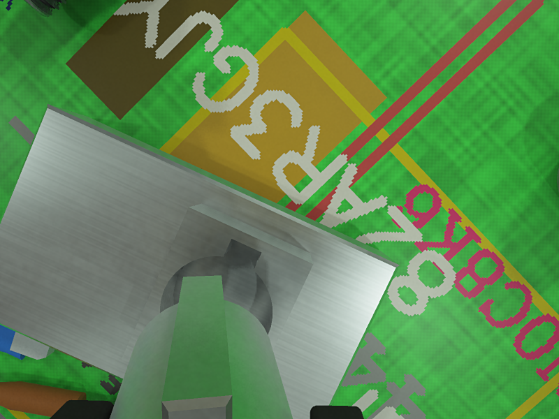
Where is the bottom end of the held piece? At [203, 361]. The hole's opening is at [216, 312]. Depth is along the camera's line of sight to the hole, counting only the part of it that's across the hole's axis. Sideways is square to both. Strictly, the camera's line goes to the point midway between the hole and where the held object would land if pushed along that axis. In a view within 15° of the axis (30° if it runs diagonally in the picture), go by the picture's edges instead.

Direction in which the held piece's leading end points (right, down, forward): [-0.17, -0.19, 0.97]
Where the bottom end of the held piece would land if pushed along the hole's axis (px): [221, 323]
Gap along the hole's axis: 19.1 mm
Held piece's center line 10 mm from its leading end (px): [203, 398]
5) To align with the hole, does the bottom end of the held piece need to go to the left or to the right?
Left
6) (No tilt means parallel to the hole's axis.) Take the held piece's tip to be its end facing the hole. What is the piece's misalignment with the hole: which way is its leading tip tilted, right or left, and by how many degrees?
Left, 12.8 degrees
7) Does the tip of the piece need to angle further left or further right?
Further right
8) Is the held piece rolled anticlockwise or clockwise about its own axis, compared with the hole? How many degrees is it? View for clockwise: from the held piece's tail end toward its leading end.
Anticlockwise, 24.0°
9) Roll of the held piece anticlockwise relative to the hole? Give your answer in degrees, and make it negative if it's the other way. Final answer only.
+24.0
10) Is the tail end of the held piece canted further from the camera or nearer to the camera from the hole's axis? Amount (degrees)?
Further, 1.4°
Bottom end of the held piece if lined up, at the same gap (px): [196, 347]
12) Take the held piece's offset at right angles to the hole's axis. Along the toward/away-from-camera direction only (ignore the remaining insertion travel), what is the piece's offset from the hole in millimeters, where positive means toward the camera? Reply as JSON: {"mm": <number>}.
{"mm": -1.6}
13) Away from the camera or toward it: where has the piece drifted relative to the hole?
Away from it
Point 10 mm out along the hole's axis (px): [207, 328]
